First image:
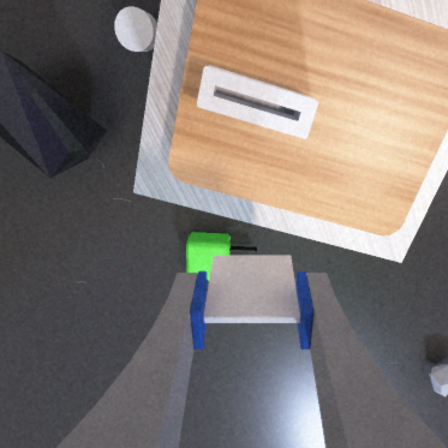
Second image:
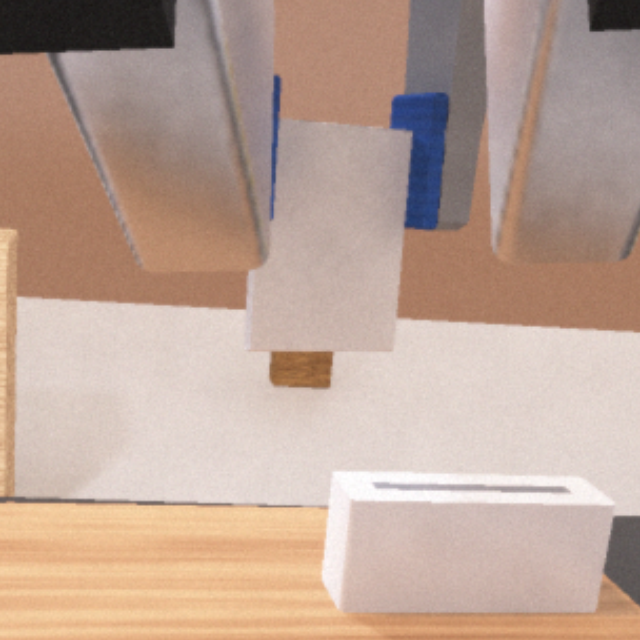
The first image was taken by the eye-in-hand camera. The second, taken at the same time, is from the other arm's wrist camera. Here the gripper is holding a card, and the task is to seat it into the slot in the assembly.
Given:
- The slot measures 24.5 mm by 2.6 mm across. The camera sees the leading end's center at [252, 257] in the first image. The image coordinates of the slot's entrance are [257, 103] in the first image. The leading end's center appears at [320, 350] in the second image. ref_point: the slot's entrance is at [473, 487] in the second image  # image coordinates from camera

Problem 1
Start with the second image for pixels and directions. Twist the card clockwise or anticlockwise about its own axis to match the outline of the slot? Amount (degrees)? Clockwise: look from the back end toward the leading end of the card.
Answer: 15.6° clockwise
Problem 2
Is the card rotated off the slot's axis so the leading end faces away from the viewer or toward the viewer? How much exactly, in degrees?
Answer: 4.3° toward
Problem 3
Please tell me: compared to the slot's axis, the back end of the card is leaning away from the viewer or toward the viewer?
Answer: away
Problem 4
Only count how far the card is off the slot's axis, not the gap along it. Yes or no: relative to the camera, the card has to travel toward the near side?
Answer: Yes
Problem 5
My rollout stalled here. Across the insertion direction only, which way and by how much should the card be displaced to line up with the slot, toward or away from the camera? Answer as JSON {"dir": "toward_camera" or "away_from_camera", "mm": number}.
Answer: {"dir": "toward_camera", "mm": 37}
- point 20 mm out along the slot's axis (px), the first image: [259, 112]
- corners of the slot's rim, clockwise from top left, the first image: [215, 85], [301, 111], [298, 121], [213, 95]
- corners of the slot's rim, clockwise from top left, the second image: [370, 482], [565, 486], [573, 493], [376, 489]
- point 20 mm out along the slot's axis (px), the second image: [497, 320]
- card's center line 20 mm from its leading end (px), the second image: [330, 211]
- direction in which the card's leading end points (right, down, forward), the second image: [-0.06, 0.97, 0.25]
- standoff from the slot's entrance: 7 mm
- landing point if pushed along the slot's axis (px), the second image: [316, 395]
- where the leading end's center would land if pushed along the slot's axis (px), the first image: [251, 249]
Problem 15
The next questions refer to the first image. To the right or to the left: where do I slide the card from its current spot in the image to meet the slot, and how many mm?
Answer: To the right, 2 mm
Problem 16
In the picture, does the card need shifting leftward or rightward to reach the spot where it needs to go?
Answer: It needs shifting rightward.
